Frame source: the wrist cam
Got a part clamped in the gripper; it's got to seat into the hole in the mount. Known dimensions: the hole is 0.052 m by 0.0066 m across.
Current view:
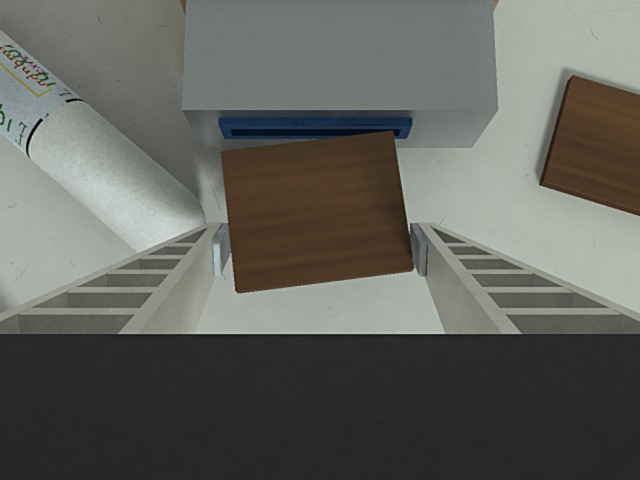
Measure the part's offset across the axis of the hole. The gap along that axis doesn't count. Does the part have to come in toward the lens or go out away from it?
out
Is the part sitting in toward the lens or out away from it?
in
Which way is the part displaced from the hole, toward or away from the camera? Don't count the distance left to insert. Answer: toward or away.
toward
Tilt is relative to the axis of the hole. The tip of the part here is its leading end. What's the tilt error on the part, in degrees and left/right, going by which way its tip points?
7° left
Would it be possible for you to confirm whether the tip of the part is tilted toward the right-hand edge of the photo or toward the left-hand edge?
It is tilted toward the left-hand edge.
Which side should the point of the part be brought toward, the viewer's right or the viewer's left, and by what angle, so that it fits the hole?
The viewer's right, 7°
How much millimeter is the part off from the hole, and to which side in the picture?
2.5 mm to the left
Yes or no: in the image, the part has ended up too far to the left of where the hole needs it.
Yes
